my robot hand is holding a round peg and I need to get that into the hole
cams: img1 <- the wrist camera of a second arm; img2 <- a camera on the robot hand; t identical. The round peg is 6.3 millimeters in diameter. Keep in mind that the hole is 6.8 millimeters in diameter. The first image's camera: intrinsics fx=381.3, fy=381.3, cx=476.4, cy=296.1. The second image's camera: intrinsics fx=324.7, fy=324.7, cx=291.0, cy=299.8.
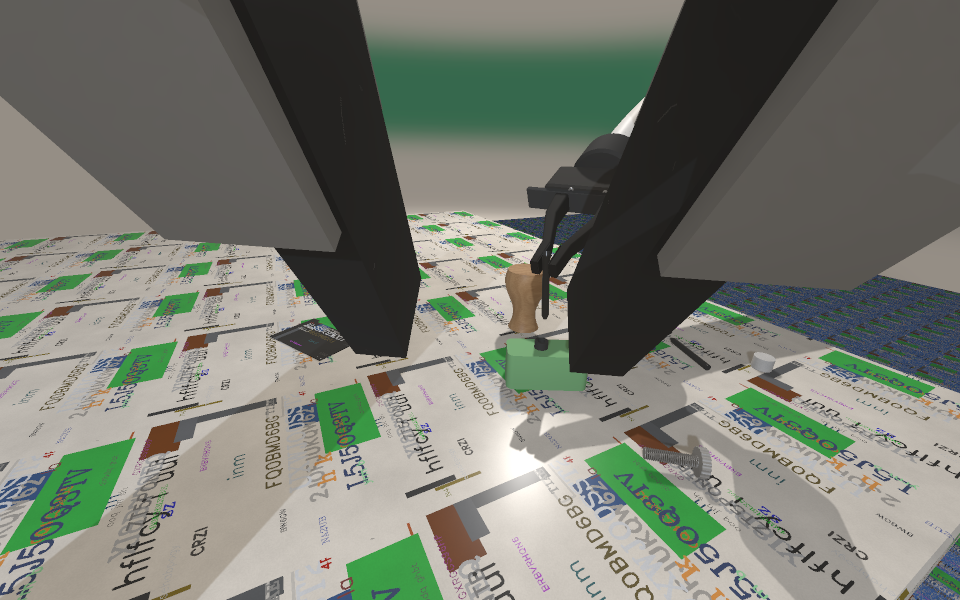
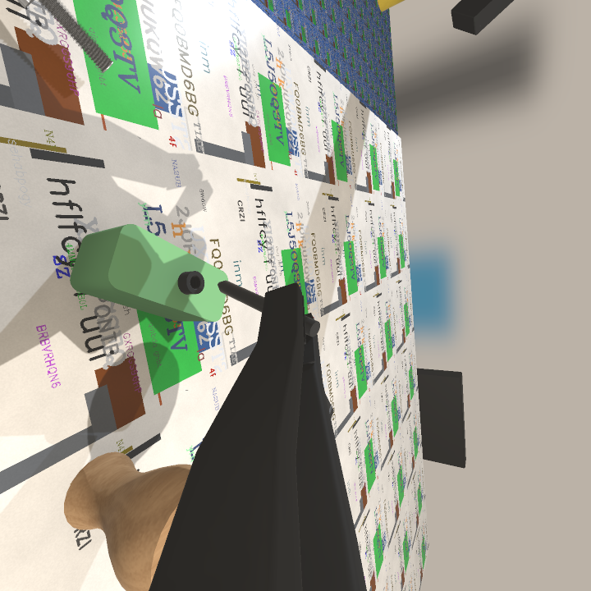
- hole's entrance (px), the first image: (541, 340)
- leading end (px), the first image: (544, 319)
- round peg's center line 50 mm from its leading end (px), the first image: (546, 260)
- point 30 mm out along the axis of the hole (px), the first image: (544, 308)
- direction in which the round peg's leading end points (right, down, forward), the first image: [-0.02, 1.00, 0.02]
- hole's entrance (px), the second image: (195, 282)
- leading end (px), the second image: (219, 284)
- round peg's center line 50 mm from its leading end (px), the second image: (299, 321)
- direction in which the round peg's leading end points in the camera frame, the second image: [-0.75, -0.32, 0.58]
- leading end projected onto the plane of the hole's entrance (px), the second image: (192, 286)
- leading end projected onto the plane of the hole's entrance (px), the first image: (543, 339)
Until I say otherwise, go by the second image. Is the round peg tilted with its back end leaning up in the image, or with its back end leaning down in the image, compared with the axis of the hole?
down
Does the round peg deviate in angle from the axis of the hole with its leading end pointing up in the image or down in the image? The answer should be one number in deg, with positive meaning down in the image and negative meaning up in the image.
-19.3
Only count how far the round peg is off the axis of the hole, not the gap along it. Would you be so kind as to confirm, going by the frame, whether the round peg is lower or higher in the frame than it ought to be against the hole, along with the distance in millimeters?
Lower, 1.8 mm
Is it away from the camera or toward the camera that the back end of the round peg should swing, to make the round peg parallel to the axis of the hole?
away
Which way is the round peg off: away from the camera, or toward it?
toward
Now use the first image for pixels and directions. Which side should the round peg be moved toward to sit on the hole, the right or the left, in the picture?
left
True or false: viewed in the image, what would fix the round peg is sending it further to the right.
False
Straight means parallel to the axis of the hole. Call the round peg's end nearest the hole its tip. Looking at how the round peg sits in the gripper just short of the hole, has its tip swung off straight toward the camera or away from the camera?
Its tip has swung 20.4° toward the camera.
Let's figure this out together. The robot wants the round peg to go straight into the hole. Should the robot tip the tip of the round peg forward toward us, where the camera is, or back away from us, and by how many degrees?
Back away from us, 20.4 degrees.
